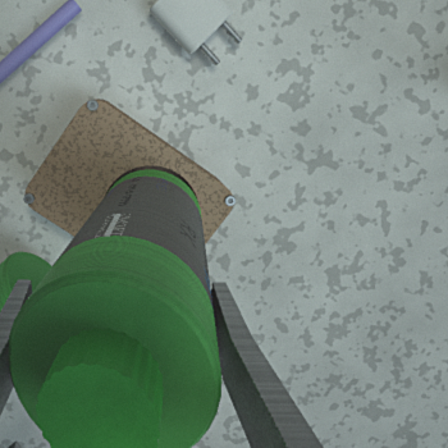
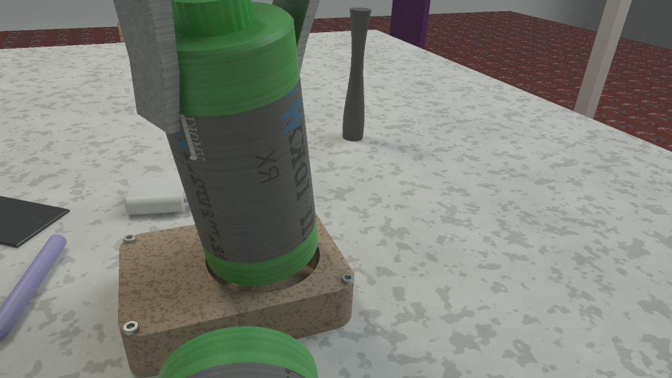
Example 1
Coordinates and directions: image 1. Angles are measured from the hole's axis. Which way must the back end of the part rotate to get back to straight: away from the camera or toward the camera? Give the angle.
Away from the camera, 2°

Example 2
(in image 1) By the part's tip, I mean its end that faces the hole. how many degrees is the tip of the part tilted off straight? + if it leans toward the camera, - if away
-2°

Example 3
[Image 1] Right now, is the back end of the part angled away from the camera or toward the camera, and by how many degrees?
Toward the camera, 2 degrees

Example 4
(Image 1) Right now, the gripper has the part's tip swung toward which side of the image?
Right

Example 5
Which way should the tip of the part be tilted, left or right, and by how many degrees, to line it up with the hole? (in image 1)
Left, 10 degrees

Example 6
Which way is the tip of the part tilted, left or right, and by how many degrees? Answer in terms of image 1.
Right, 10 degrees
